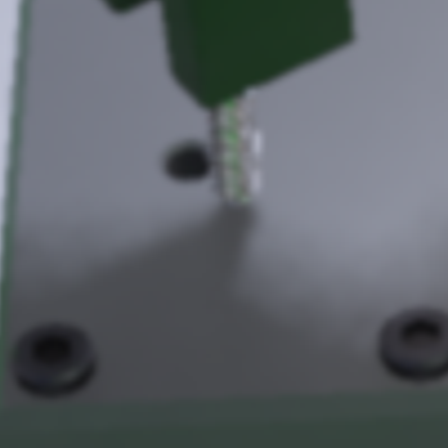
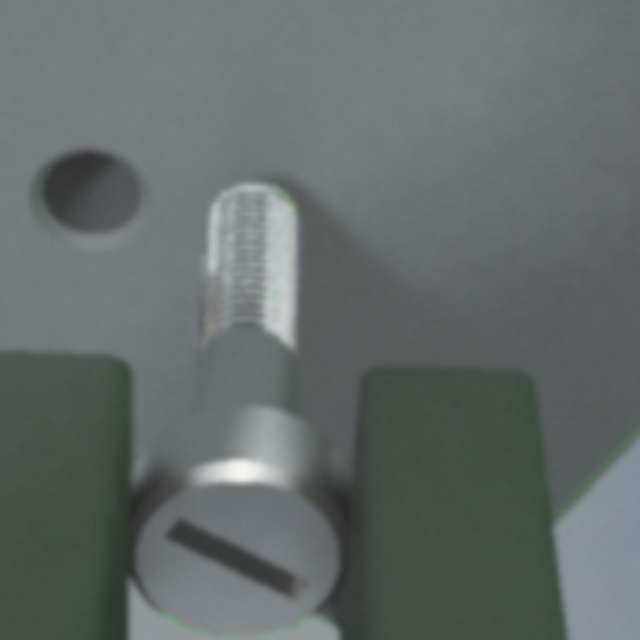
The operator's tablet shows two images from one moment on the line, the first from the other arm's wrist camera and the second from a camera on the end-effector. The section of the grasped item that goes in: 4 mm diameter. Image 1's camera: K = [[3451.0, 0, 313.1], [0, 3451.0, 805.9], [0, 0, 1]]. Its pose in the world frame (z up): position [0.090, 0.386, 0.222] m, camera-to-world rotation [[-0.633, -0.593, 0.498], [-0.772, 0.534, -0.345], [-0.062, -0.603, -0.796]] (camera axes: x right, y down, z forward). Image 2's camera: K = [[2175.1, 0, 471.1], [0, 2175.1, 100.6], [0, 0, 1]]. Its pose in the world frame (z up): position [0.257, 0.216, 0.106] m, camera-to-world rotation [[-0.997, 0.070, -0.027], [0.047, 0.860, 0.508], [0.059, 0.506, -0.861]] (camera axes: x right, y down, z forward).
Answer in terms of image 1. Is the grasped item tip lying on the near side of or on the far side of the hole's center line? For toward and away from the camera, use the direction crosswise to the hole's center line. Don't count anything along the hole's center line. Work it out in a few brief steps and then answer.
Image 1: tip at (235, 189), hole at (189, 160)
Image 2: tip at (254, 220), hole at (91, 200)
Let g be the gap along the axis, d the offset away from image 1's camera, and s the offset to the right in image 1
s ≈ 3.6 mm
In image 1 it looks -2.7 mm out along the axis: 0.74 g + 0.67 d - 0.01 s = -2.7
In image 2 it looks 6.9 mm across the axis (right is positive): -0.95 d + 0.31 s = 6.9
Solving: g = 1.9 mm, d = -6.1 mm
So: near side
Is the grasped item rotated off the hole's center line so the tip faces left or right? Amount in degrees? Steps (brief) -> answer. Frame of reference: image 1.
Tip at (235, 189)
10 mm back along its center line: (229, 93)
If it were straight, that would be at (225, 95)
The difference has a component of 4.3 px right
At about 12.58 px/mm, that's 4.3 / 12.58 = 0.3 mm
Its rear end leans asin(0.3 / 10) = 2° that way, so its tip points left
So: 2° left
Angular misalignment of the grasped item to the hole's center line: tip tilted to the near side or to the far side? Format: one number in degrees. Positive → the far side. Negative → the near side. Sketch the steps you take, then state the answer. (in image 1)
If it were straight, the grasped item would be seen about 47° from end-on
It's seen about 48° from end-on
Its rear end leans 48 - 47 = 1° to the far side, so its tip points to the near side
So: -1
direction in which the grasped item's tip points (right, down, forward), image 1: [0.03, 0.62, 0.78]
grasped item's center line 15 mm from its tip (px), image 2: (244, 436)
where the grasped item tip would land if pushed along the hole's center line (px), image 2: (255, 197)
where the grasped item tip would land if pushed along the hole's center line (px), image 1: (237, 206)
